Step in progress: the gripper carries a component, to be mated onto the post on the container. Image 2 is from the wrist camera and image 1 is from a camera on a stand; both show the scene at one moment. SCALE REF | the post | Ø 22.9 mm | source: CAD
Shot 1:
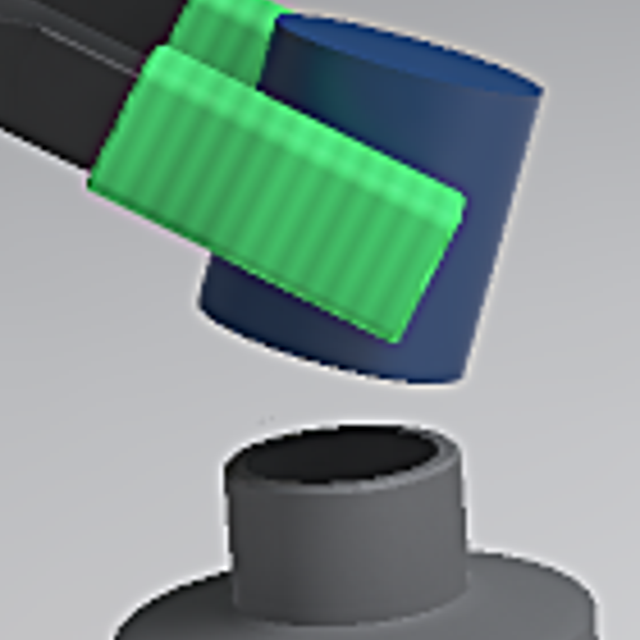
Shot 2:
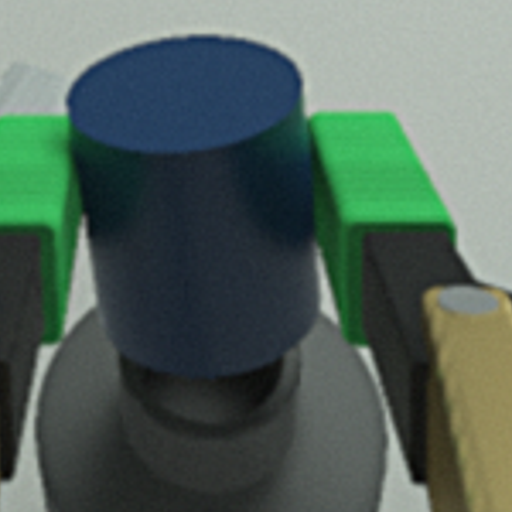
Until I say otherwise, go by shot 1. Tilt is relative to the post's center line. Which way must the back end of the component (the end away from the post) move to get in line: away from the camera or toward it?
Toward it
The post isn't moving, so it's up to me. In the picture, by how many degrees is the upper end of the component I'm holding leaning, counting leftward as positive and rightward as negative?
-20°
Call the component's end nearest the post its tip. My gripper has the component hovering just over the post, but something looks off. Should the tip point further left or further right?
Further right.
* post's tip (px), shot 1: [341, 456]
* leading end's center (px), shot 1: [330, 340]
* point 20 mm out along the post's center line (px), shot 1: [326, 252]
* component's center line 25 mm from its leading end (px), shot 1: [399, 90]
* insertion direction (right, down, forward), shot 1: [0.07, 0.99, 0.12]
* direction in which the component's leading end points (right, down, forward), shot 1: [-0.27, 0.96, 0.05]
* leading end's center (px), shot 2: [208, 300]
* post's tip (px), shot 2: [208, 351]
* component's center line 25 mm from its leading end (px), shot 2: [186, 116]
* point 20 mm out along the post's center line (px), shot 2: [208, 255]
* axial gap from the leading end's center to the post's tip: 11.3 mm
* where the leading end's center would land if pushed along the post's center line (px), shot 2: [208, 353]
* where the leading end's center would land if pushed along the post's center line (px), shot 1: [338, 456]
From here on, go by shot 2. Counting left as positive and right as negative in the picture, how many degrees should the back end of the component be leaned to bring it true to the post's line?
-6°
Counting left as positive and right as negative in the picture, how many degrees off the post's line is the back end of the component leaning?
6°
